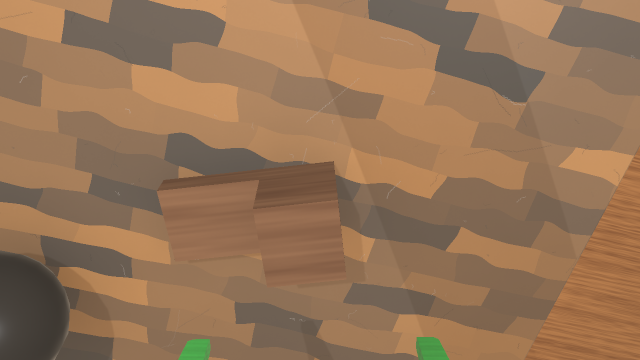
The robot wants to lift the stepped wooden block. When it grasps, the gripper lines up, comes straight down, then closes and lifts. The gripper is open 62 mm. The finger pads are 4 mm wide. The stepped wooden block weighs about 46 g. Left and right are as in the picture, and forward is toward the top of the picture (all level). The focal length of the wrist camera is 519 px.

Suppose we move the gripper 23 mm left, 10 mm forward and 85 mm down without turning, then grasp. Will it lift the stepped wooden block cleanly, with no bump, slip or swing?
No.

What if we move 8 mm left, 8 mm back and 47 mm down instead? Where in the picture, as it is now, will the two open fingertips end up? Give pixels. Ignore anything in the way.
(212, 276) and (371, 275)

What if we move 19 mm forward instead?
(204, 289) and (421, 288)

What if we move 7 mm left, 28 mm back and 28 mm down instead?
(211, 352) and (378, 350)

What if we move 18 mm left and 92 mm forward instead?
(94, 26) and (366, 26)

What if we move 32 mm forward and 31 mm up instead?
(173, 326) and (452, 323)

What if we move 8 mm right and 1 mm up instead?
(238, 345) and (444, 343)
